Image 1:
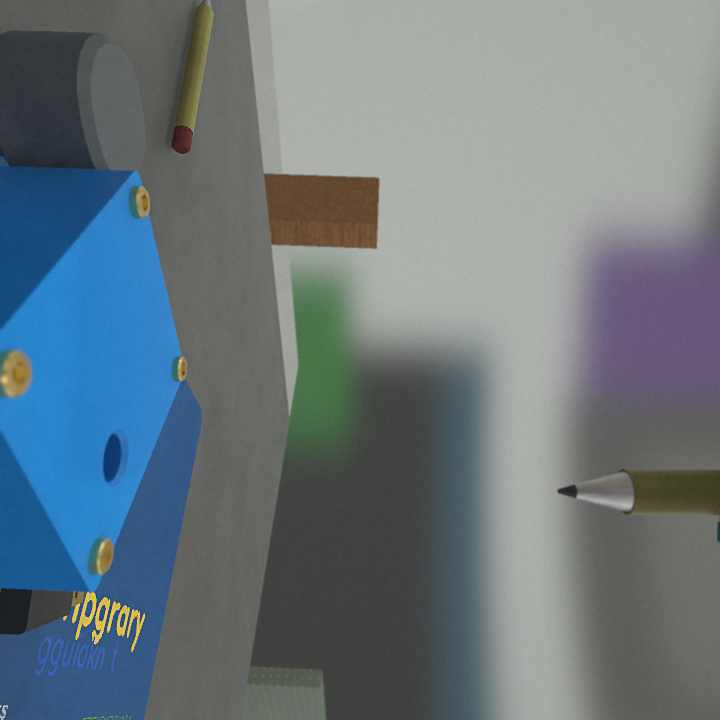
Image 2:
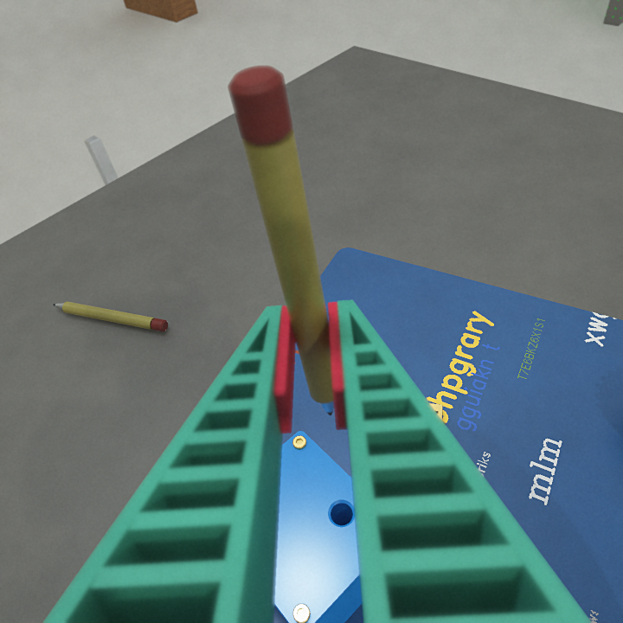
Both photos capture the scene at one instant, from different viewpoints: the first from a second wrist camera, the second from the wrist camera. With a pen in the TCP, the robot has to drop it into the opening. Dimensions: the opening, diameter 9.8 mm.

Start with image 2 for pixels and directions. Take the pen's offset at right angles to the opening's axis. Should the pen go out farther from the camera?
Yes
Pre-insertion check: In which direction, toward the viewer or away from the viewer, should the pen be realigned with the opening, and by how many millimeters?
Away from the viewer, 3.2 mm
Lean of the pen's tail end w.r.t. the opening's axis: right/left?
left
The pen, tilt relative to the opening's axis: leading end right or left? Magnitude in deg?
right, 2°
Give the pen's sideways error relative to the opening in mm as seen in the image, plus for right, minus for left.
+1.9 mm
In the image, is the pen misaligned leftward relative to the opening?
No
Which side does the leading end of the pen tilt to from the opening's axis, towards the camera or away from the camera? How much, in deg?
towards, 1°
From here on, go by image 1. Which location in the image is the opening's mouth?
[116, 458]
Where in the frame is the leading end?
[558, 491]
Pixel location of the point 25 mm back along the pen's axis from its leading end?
[685, 491]
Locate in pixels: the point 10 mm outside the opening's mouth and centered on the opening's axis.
[164, 460]
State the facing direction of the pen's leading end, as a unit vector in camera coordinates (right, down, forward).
[-1.00, -0.01, 0.00]
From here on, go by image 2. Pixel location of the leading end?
[330, 414]
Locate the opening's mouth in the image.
[341, 513]
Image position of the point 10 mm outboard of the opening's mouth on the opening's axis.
[340, 504]
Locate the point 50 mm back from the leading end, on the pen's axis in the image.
[304, 300]
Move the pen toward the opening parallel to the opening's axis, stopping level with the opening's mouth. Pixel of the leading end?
[347, 519]
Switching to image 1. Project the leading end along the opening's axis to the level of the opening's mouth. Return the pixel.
[109, 471]
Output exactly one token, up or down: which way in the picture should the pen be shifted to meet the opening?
up
